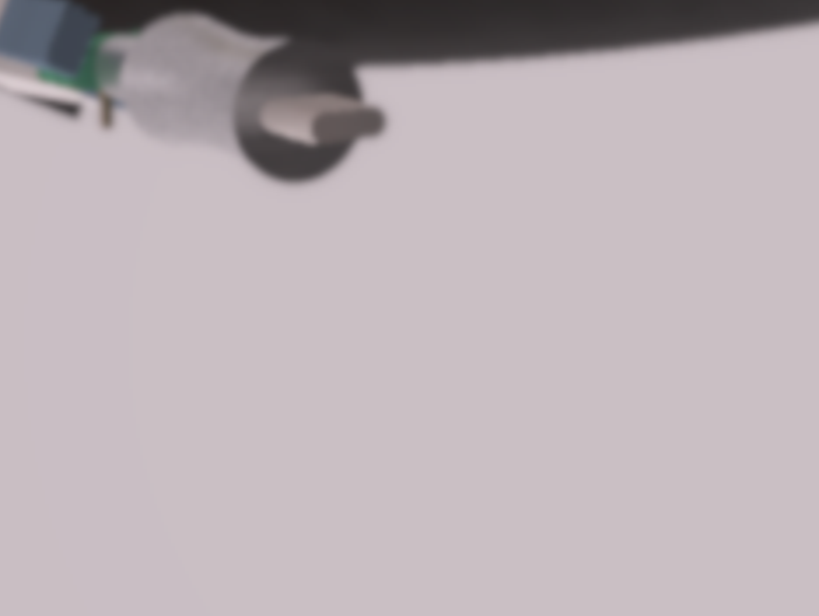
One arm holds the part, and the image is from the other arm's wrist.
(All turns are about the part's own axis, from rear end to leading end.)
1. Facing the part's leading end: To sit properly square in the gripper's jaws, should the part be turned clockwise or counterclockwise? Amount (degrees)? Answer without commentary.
clockwise, 27 deg
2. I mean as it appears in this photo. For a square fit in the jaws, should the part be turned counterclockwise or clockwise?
clockwise
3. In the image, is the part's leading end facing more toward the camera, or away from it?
toward
